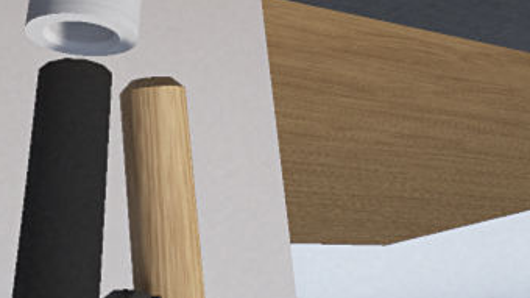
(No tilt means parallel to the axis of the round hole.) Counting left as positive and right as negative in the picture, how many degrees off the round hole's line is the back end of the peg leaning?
-9°
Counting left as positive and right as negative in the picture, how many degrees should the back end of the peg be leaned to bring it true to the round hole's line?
9°
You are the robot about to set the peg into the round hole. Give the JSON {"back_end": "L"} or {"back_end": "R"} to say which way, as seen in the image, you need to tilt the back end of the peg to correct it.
{"back_end": "L"}
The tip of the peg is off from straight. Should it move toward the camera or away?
away
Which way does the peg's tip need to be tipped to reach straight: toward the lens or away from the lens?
Away from the lens, by 10°.
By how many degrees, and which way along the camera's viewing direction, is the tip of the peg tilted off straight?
10° toward the camera
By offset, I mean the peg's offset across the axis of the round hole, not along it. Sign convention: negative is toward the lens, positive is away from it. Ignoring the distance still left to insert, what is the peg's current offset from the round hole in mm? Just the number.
-2.9
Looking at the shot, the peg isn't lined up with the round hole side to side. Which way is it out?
Right
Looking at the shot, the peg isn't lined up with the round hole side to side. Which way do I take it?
Left
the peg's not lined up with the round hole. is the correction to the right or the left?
to the left
